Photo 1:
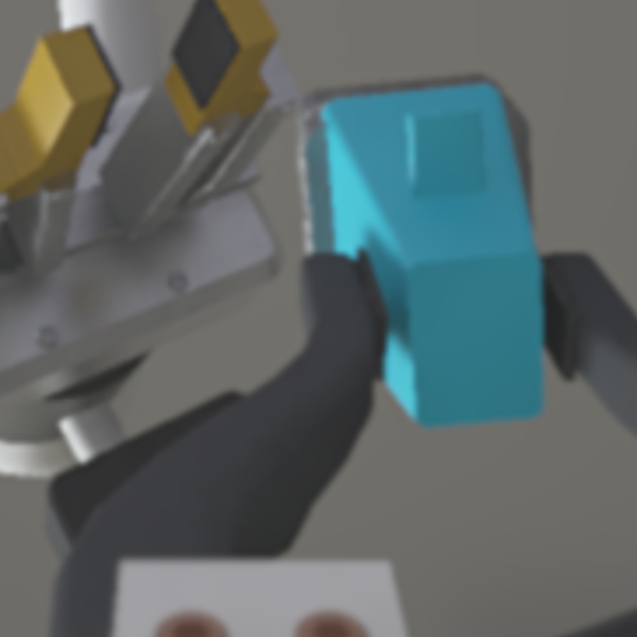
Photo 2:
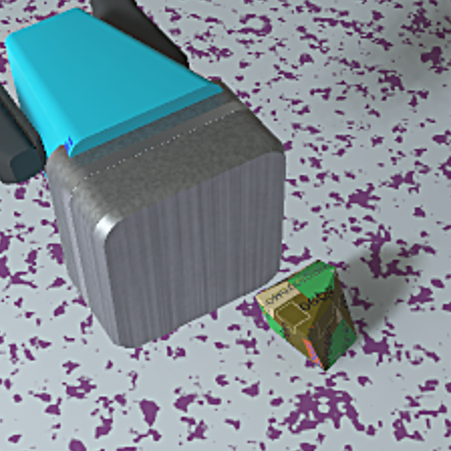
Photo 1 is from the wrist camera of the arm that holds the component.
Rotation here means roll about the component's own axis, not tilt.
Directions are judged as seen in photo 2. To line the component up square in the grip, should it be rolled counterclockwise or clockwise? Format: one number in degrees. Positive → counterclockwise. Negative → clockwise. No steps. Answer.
5.8
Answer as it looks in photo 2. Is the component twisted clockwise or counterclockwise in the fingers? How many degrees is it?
5.8° clockwise
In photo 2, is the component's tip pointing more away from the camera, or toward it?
toward
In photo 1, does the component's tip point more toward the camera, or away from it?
away
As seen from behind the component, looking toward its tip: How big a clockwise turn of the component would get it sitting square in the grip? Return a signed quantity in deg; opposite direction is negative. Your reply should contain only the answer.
5.8
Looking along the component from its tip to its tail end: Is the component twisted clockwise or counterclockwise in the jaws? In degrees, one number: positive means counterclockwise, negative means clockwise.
-5.8
